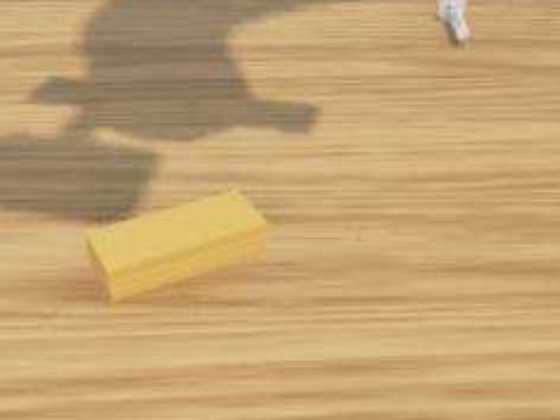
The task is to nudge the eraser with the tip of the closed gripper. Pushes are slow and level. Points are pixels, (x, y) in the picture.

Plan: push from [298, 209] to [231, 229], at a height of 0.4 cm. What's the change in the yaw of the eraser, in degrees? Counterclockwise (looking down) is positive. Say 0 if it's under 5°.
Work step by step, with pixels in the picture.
In the picture, it goes mostly left.
The center of mass is at [178, 242].
The push's line passes through the center of mass.
Pushing left, through the center of mass, slides it with almost no turn.
Answer: 0
